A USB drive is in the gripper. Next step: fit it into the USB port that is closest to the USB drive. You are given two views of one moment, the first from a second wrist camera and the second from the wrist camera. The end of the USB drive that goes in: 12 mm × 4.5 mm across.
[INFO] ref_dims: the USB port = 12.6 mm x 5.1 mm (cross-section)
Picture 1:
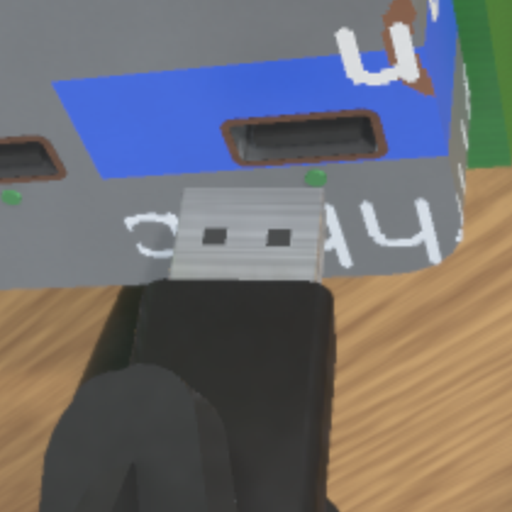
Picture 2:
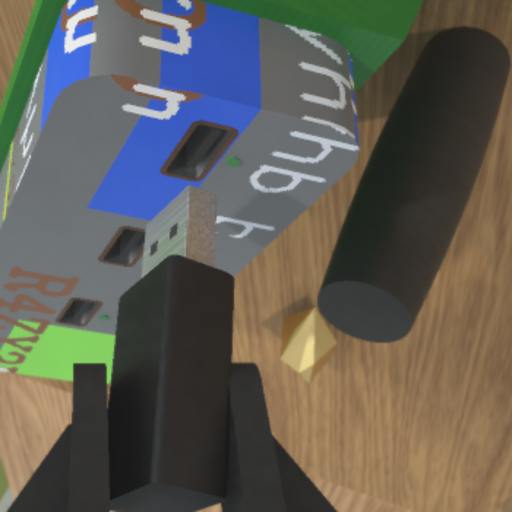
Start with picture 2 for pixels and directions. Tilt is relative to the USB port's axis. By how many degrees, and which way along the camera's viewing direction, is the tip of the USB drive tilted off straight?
4° away from the camera

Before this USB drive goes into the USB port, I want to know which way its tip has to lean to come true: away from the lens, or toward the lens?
Toward the lens

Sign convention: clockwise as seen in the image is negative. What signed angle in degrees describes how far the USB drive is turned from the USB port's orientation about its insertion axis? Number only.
-9

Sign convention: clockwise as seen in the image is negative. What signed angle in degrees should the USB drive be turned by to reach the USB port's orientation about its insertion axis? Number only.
9

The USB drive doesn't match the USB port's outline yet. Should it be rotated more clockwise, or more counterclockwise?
It should be rotated more counterclockwise.

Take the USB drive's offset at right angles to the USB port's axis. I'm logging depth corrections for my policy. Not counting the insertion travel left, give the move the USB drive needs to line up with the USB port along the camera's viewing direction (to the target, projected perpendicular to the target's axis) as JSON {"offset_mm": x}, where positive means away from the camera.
{"offset_mm": -2.4}

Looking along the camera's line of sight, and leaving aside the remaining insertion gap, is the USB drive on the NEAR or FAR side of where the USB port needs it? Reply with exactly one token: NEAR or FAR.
FAR

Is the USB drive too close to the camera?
No.

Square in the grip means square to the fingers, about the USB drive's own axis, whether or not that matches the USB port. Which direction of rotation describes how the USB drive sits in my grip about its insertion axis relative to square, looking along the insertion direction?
Clockwise

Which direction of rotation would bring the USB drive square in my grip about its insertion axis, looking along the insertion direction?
Counterclockwise

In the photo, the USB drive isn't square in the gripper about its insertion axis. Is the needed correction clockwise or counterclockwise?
Counterclockwise

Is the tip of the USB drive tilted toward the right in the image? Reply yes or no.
yes

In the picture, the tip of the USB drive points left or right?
right

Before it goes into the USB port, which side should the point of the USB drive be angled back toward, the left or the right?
It should be angled back toward the left.

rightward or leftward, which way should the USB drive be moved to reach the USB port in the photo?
rightward

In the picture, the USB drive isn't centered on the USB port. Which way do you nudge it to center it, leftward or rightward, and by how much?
Rightward, 2.3 mm
